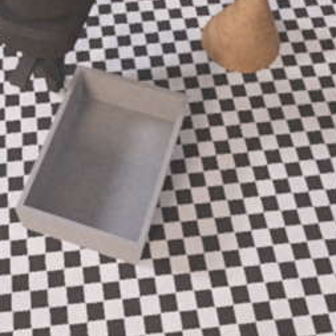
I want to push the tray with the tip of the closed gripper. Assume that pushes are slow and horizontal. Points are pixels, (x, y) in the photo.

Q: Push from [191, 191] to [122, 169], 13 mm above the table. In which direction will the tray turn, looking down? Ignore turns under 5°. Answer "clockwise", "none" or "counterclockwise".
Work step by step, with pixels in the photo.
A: In the photo, it goes mostly left.
The center of mass is at [106, 164].
The push's line passes through the center of mass.
Pushing left, through the center of mass, slides it with almost no turn.
Answer: none
